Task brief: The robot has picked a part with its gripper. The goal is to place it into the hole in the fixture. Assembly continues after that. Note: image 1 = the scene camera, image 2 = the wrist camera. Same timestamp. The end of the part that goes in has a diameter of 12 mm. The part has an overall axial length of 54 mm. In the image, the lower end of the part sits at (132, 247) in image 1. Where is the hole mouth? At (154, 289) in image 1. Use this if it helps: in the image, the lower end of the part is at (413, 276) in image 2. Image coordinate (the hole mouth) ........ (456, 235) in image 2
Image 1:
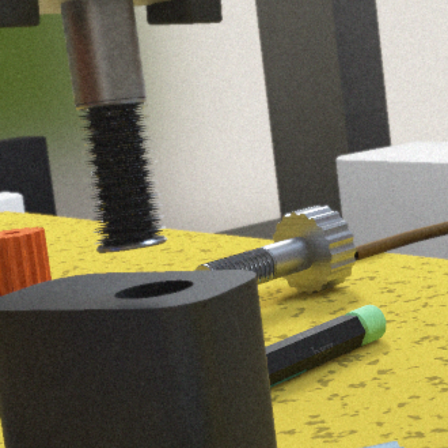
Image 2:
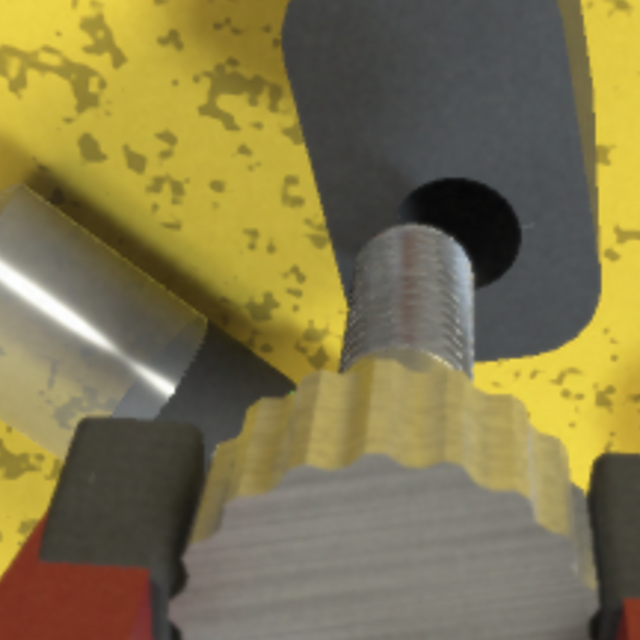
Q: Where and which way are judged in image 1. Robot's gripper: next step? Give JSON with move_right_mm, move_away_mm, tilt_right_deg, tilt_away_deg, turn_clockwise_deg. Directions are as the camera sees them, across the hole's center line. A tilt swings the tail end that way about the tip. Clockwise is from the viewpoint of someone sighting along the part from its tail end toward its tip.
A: {"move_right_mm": 2.7, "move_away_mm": 2.6, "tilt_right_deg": 1, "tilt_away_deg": -5, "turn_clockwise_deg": 0}
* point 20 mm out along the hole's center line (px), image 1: (139, 175)
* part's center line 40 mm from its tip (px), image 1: (98, 13)
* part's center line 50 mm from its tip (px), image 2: (388, 597)
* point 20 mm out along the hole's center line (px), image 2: (443, 341)
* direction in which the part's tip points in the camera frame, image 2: [-0.04, -0.49, 0.87]
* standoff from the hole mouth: 8.3 mm
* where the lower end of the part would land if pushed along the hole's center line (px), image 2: (419, 235)
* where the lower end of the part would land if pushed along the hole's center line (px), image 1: (138, 294)
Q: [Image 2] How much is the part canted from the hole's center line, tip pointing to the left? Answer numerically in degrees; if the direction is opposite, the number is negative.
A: 2
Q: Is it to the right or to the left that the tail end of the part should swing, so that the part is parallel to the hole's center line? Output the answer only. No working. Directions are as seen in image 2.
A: left
